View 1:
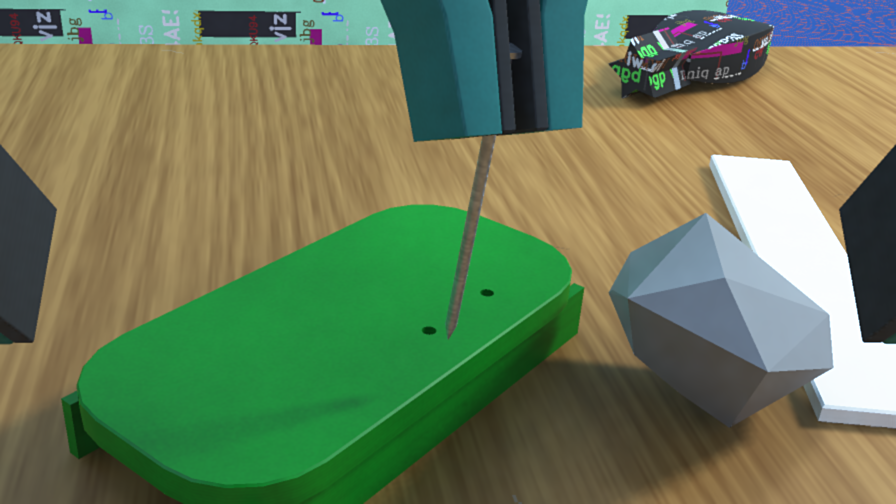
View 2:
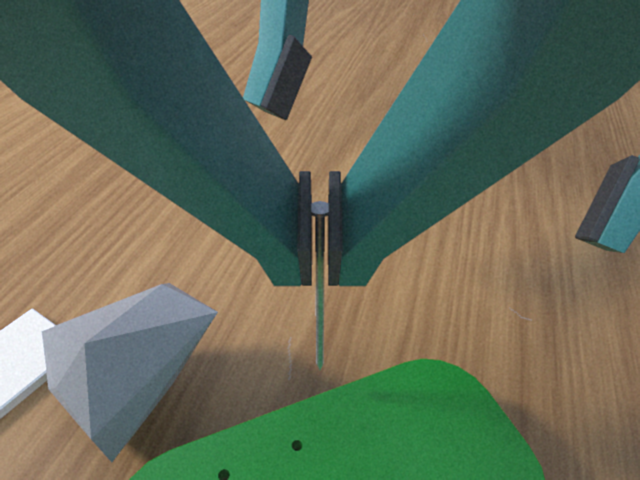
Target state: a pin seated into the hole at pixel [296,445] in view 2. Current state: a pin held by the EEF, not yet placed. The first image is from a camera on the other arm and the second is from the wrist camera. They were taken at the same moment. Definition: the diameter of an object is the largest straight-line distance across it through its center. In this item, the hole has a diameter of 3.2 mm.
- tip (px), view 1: [448, 338]
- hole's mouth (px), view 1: [429, 330]
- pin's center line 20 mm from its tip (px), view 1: [466, 249]
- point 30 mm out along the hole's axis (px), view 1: [436, 202]
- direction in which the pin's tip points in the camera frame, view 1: [-0.16, 0.84, 0.51]
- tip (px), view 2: [320, 369]
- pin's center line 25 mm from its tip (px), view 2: [320, 310]
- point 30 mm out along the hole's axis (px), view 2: [301, 390]
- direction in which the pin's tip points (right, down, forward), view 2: [0.00, 0.79, 0.62]
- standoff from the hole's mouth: 10.5 mm
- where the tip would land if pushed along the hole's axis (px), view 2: [317, 388]
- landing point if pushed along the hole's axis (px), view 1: [444, 384]
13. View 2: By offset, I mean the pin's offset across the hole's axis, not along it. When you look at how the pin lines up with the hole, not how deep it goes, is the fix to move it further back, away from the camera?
No
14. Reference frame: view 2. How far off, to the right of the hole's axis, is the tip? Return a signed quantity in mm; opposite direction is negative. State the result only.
+4.2
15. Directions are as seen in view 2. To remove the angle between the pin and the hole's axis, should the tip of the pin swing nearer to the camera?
no
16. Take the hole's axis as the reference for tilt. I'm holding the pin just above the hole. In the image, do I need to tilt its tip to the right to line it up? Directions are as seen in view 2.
No
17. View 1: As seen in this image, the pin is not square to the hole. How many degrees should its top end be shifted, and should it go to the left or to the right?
6 degrees, to the left
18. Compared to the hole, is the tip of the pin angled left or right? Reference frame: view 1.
Left.
